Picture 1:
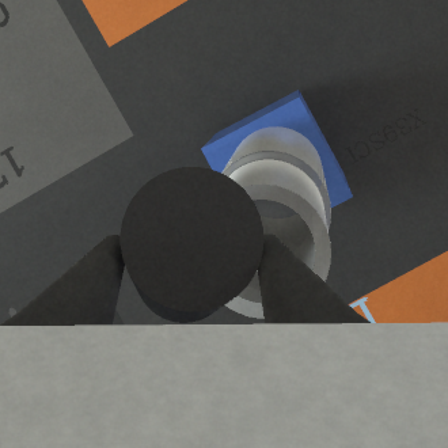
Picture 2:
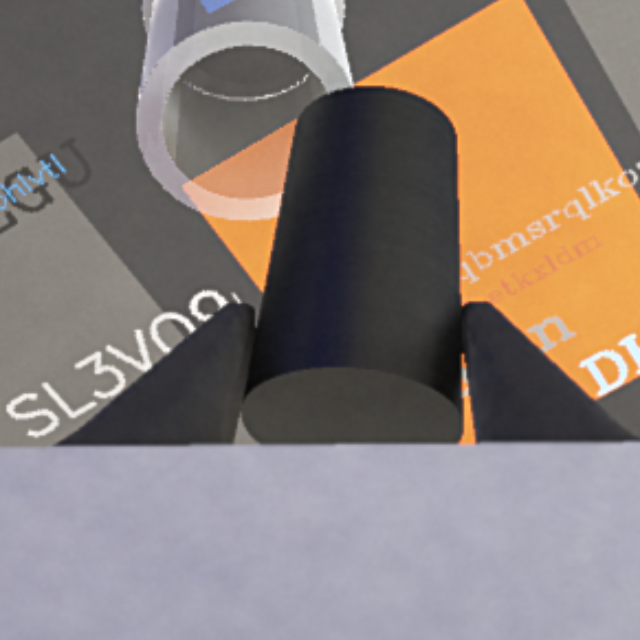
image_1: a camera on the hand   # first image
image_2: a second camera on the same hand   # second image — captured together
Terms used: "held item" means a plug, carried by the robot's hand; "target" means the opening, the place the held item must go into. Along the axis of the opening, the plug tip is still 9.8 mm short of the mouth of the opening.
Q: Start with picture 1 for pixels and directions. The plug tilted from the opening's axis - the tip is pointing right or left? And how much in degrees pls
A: left, 2°
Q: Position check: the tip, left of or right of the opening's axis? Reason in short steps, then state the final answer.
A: Tip at [184, 270], opening at [263, 251]
Gap along the axis ≈ 9.8 mm
Pushed straight in, it lands at [190, 257]
Its miss has a component of 66.4 px left
Scale that way ≈ 4.74 px/mm
Offset = 66.4 / 4.74 = 14.0 mm
Answer: left
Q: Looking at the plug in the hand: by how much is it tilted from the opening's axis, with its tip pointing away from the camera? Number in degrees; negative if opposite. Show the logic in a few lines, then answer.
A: Tip at [184, 270]
30 mm back along its center line: [190, 244]
If it were straight, that would be at [157, 321]
The difference has a component of 78.2 px toward the camera
At about 6.0 px/mm, that's 78.2 / 6.0 = 13.0 mm
Its rear end leans asin(13.0 / 30) = 26° that way, so its tip points away from the camera
Answer: +26
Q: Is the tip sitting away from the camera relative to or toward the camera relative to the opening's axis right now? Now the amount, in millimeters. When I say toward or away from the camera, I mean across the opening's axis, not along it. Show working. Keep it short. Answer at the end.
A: Picture 1: tip at [184, 270], opening at [263, 251]
Picture 2: tip at [375, 139], opening at [248, 124]
Let g be the gap along the axis, d the offset away from picture 1's camera, and s the offset to the right in picture 1
s ≈ -14.0 mm
In picture 1 it looks 6.6 mm out along the axis: 0.25 g + 0.95 d + 0.16 s = 6.6
In picture 2 it looks 2.6 mm out along the axis: 0.44 g - 0.85 d - 0.28 s = 2.6
Solving: g = 9.9 mm, d = 6.7 mm
Answer: away, 6.7 mm
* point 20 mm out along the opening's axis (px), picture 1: [258, 278]
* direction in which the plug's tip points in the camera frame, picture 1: [-0.06, 0.40, 0.92]
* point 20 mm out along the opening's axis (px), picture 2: [251, 201]
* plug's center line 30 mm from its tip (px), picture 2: [357, 361]
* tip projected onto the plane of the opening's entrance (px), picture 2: [367, 105]
